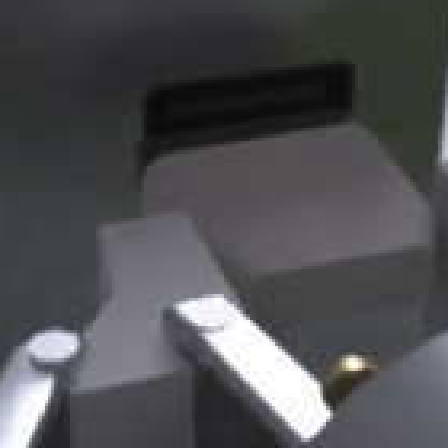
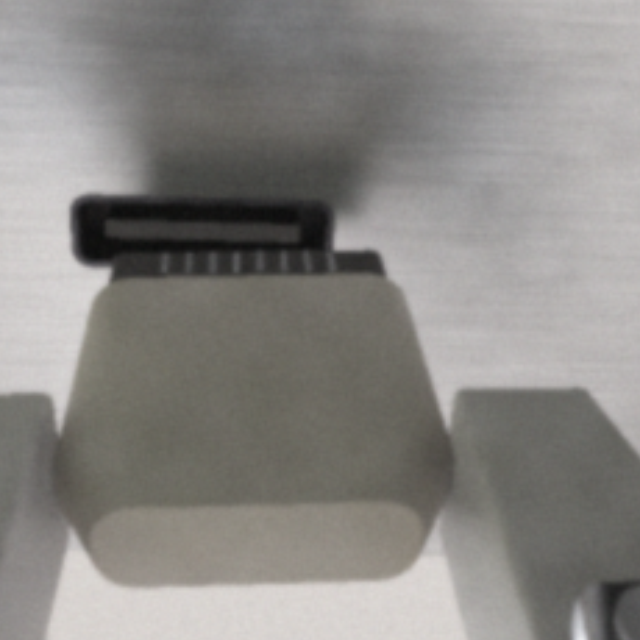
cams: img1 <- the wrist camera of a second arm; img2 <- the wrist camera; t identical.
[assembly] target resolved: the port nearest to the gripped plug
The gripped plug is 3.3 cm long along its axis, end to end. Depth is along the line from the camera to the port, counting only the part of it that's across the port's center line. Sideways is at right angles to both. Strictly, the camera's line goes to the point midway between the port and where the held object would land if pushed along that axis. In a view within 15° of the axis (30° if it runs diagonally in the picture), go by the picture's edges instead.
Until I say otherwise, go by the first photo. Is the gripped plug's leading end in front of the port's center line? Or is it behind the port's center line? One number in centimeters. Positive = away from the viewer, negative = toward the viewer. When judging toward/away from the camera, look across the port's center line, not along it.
-0.25
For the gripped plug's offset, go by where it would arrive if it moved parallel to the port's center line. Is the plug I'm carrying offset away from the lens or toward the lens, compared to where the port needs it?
It's offset toward the lens.
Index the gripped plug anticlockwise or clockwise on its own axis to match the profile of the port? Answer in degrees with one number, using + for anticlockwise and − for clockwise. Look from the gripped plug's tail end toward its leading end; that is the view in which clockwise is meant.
-2.1
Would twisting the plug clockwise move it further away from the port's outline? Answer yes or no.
No
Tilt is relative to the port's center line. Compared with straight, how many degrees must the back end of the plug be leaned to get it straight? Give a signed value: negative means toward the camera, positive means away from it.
+2.2°
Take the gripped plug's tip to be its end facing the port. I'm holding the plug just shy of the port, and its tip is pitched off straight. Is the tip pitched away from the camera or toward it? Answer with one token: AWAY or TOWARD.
AWAY
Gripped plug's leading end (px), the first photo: (239, 146)
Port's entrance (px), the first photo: (250, 104)
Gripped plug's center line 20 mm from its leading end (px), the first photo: (297, 229)
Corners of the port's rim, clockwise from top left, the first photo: (149, 92), (350, 64), (346, 115), (149, 144)
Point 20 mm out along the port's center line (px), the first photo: (309, 184)
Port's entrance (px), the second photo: (202, 234)
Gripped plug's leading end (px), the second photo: (248, 279)
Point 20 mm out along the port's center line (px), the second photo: (192, 340)
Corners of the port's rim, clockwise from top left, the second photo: (75, 200), (329, 207), (324, 267), (79, 261)
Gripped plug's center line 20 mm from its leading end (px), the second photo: (253, 416)
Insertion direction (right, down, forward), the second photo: [-0.02, -0.45, 0.89]
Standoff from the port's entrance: 0.95 cm
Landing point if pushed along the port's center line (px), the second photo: (248, 235)
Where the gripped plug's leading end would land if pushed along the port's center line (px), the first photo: (213, 109)
